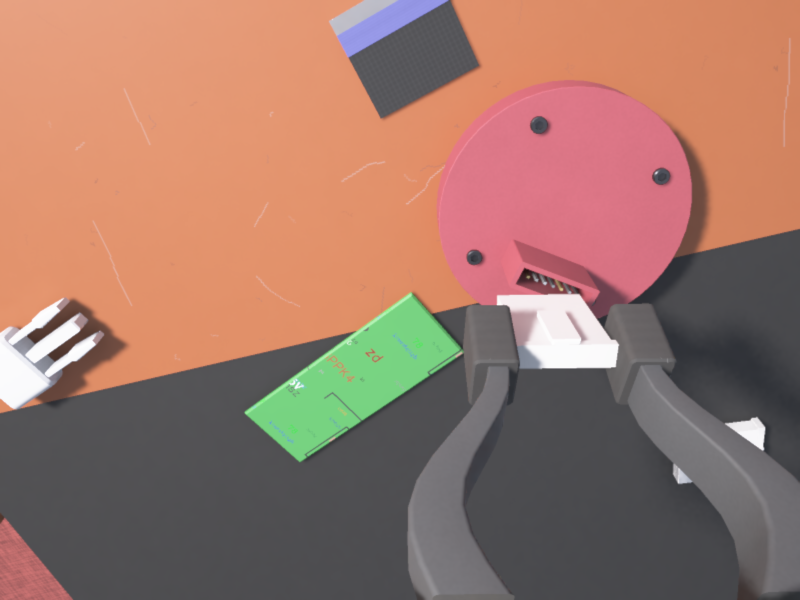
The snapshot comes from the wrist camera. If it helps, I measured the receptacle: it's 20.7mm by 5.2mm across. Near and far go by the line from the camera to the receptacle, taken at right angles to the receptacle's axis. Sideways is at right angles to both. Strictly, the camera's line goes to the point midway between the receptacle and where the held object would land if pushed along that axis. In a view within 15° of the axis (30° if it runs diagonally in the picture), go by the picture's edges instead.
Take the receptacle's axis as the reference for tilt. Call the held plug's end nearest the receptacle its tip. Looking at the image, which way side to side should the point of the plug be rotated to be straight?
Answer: Right
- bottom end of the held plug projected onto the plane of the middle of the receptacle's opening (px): (530, 286)
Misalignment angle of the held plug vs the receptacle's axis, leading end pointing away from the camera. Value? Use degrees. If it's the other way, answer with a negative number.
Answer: 3
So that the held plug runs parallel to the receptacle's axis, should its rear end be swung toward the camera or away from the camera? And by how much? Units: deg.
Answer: 3° away
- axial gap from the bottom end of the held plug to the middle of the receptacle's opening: 1.00 cm
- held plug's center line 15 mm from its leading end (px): (551, 329)
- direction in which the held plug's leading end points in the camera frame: [-0.02, -0.39, 0.92]
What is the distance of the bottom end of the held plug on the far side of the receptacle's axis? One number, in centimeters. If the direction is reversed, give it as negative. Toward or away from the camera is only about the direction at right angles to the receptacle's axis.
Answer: -0.37
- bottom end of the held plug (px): (537, 303)
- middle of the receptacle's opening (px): (554, 288)
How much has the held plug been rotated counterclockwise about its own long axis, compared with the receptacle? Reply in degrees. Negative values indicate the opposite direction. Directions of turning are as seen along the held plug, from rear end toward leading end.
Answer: 22
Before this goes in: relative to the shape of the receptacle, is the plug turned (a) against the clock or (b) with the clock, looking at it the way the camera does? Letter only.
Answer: a
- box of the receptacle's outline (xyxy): [515, 267, 593, 309]
